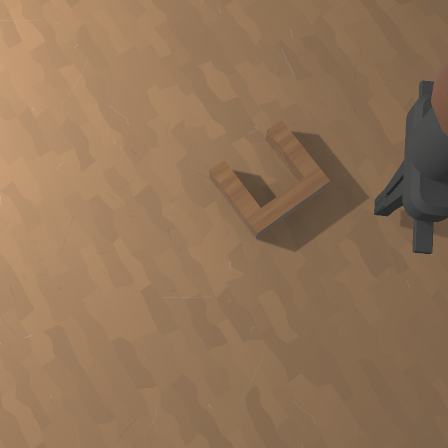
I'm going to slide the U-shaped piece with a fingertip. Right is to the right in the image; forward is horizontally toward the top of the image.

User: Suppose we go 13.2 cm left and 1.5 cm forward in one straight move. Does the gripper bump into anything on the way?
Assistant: Yes.
